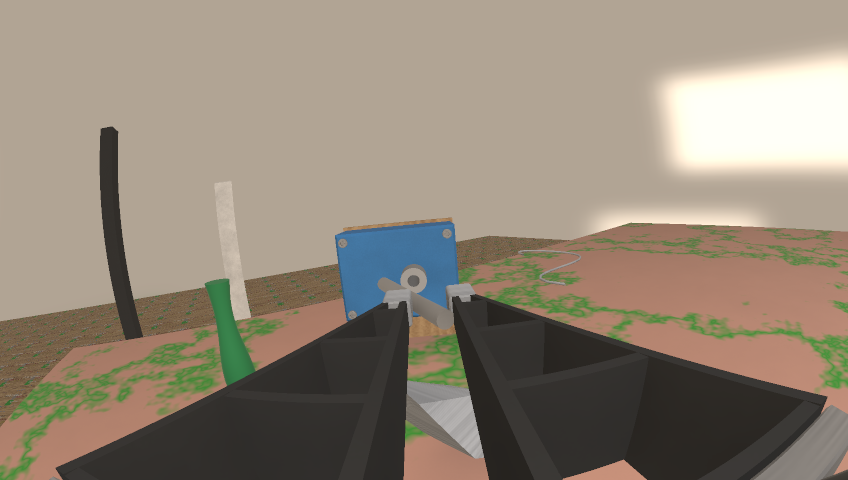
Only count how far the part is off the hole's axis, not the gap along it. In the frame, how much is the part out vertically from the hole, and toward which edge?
8 mm, toward the top edge

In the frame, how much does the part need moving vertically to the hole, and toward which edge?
8 mm, toward the bottom edge

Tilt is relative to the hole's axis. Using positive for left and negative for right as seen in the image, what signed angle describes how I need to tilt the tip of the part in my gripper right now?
-24°

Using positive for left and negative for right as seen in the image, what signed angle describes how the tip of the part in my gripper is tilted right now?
24°

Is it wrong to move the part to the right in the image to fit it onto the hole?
No

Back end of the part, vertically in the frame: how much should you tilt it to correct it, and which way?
3°, down

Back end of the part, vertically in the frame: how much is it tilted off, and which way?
3°, up
